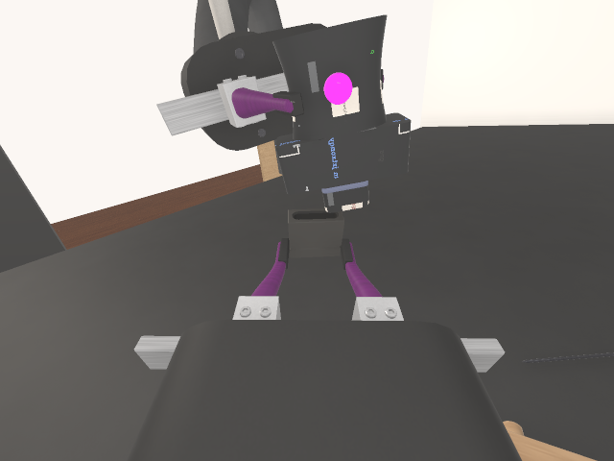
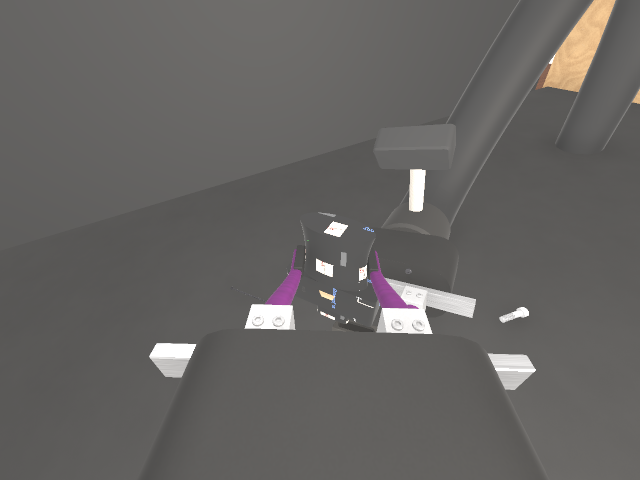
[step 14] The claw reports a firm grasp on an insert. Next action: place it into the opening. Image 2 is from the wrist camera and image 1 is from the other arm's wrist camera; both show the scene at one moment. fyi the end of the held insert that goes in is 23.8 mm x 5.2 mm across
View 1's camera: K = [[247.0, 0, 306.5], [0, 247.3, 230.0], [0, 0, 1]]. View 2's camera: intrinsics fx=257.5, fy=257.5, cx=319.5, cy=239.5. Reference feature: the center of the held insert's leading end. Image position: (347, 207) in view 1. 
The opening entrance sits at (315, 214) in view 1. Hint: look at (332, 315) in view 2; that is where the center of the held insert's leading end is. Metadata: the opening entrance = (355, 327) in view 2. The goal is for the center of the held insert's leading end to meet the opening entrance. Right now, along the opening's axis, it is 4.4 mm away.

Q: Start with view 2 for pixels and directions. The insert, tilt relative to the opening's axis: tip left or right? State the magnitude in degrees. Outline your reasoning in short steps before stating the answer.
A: Tip at (332, 315)
50 mm back along its center line: (334, 263)
If it were straight, that would be at (324, 254)
The difference has a component of 9.3 px right
At about 1.68 px/mm, that's 9.3 / 1.68 = 5.5 mm
Its back end leans asin(5.5 / 50) = 6° that way, so its tip points left
So: left, 6°
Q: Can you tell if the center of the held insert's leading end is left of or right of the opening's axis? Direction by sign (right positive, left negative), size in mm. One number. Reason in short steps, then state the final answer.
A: Tip at (332, 315), opening at (355, 327)
Gap along the axis ≈ 4.4 mm
Pushed straight in, it lands at (333, 320)
Its miss has a component of 22.0 px left
Scale that way ≈ 1.44 px/mm
Offset = 22.0 / 1.44 = 15.3 mm
So: -15.3
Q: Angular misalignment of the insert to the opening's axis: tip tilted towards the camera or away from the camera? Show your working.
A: If it were straight, the insert would be seen about 46° from end-on
It's seen about 35° from end-on
Its back end leans 46 - 35 = 11° towards the camera, so its tip points away from the camera
So: away
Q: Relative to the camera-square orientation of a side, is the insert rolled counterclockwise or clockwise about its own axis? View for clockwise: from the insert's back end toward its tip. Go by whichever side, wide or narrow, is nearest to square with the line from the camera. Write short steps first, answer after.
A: Across its tip, its midline runs from (318, 309) to (347, 322)
Square to the camera, that would run from (316, 314) to (348, 316)
So it's rolled about 23° clockwise
So: clockwise
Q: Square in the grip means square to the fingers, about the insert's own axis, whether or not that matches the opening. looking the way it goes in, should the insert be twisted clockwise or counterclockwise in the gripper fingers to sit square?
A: counterclockwise
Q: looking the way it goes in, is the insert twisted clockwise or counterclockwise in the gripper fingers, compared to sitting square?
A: clockwise
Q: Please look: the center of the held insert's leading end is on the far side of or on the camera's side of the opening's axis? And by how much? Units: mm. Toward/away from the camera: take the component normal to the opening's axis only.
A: far side, 7.9 mm
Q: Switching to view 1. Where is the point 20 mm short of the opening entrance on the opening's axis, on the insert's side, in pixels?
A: (316, 183)
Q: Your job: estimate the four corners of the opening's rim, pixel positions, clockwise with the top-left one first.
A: (294, 212), (336, 211), (337, 217), (294, 218)
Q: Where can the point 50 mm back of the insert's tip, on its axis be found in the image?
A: (336, 108)
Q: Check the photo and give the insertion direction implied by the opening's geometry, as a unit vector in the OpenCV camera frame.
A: [-0.01, 0.74, 0.67]
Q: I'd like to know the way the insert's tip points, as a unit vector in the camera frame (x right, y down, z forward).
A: [0.18, 0.80, 0.58]
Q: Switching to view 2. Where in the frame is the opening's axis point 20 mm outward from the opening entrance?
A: (354, 304)
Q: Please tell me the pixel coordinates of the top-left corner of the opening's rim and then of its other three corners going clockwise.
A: (341, 320), (374, 329), (371, 335), (338, 325)
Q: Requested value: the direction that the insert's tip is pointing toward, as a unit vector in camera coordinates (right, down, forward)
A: [0.00, 0.79, 0.62]
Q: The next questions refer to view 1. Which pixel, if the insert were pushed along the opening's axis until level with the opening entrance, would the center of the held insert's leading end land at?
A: (346, 214)
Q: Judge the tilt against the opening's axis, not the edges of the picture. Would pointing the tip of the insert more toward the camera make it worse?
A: Yes
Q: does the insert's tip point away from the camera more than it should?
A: no
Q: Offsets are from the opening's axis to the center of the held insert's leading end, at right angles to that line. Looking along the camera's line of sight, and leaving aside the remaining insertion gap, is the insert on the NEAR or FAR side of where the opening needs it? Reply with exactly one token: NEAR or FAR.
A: FAR
